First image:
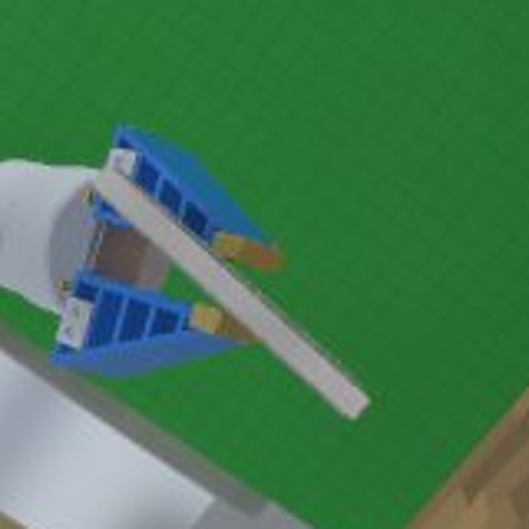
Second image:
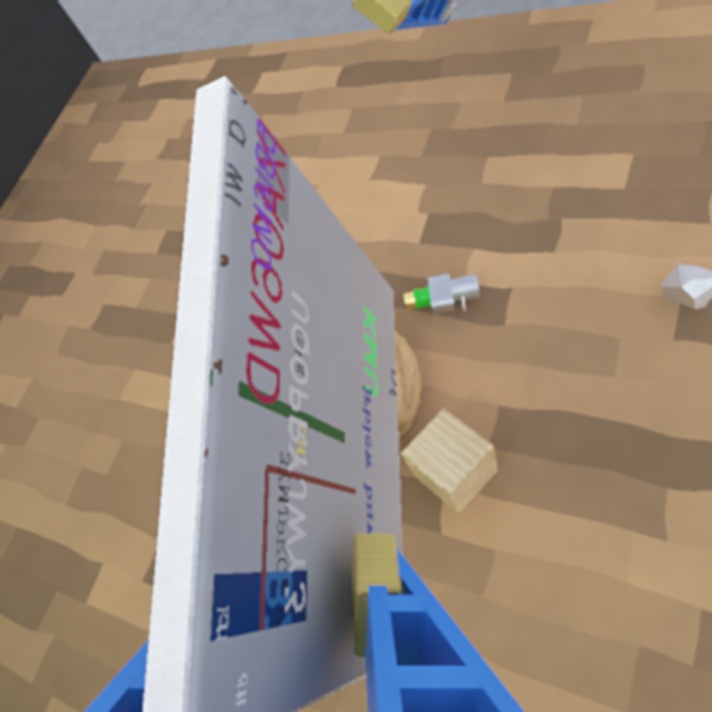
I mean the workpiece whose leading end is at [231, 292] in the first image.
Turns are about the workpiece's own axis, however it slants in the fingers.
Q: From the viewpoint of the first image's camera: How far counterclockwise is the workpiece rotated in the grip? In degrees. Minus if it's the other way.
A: -26
